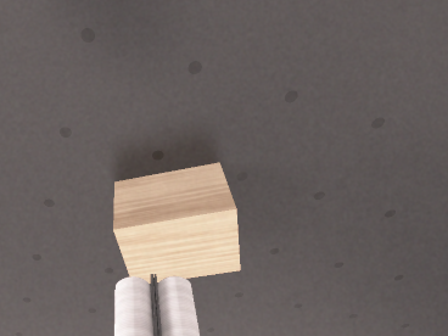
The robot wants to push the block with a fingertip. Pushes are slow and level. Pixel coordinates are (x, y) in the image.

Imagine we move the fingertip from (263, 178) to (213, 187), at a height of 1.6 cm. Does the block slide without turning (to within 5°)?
No

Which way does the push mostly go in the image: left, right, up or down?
left
